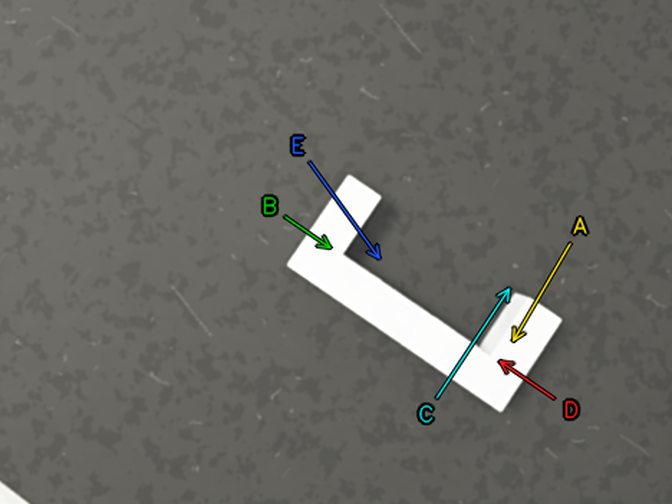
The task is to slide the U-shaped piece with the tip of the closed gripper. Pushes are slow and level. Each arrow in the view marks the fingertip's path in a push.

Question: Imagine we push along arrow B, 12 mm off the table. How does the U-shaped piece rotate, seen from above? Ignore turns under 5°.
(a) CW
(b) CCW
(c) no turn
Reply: c

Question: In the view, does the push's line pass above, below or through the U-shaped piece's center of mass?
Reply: Through it

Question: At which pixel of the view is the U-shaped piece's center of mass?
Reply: (412, 302)

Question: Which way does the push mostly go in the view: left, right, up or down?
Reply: right

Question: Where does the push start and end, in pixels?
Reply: From (285, 216) to (330, 247)
